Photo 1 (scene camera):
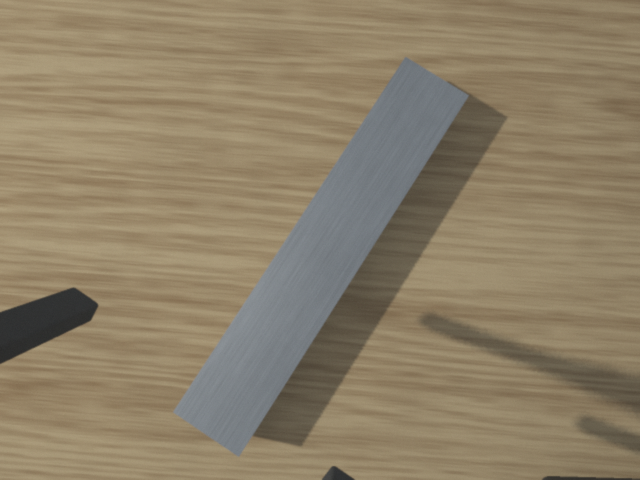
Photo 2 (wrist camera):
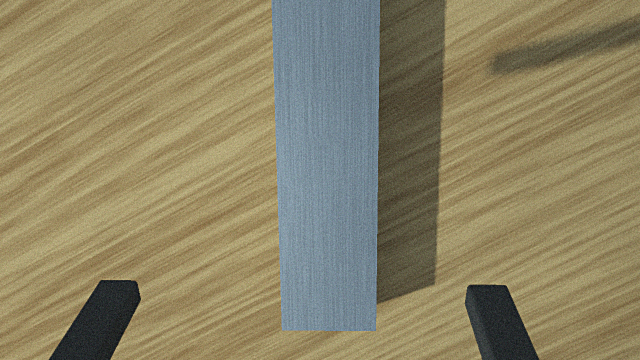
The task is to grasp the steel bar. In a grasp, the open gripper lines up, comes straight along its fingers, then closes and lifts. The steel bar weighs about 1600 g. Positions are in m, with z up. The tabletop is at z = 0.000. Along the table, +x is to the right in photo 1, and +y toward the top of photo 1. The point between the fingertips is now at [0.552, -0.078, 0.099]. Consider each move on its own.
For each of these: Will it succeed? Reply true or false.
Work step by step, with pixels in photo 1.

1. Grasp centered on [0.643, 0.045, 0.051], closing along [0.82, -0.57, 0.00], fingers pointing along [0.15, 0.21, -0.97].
Open fingertips: [370, 26] and [524, 128]
Their height above the table: 0.051 m
Way in: clear.
Between the pads: nothing. They close 0.029 m short of it.
Answer: false

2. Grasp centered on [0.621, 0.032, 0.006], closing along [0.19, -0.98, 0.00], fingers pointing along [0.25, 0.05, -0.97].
Open fingertips: [368, 71] and [398, 210]
Their height above the table: 0.006 m
Way in: a finger hits the steel bar at [392, 215].
Answer: false
